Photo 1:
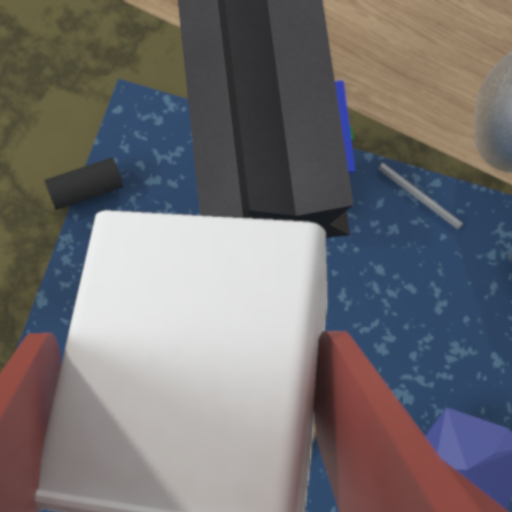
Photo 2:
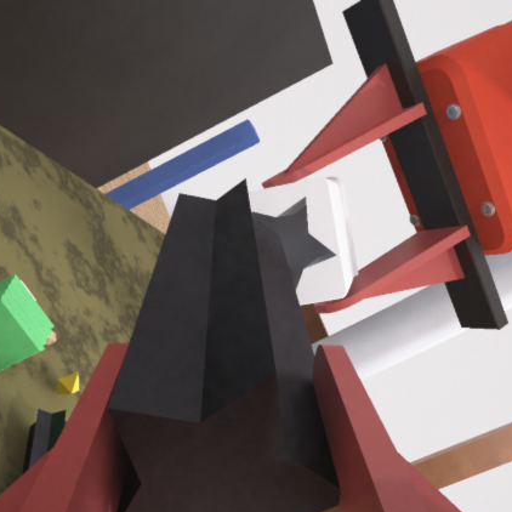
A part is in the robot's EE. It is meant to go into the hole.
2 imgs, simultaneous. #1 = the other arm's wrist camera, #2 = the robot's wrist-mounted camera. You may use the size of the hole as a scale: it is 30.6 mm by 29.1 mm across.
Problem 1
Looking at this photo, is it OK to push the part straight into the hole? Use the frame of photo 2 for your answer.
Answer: Not yet. Swing the part's rear end 12° to the left and 11° toward the top of the picture, pivoting on its tip. Shift the part 14.2 mm to the right and 5.3 mm toward the bottom of the picture. Then push it straight in.
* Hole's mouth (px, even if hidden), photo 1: x=221, y=261
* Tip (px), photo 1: x=283, y=231
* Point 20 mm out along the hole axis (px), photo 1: x=238, y=157
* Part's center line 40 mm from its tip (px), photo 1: x=259, y=39
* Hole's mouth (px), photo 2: x=281, y=247
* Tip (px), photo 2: x=223, y=230
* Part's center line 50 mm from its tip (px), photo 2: x=222, y=286
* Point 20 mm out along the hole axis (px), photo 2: x=270, y=252
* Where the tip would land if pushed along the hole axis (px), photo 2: x=232, y=228
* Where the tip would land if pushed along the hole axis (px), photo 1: x=275, y=294
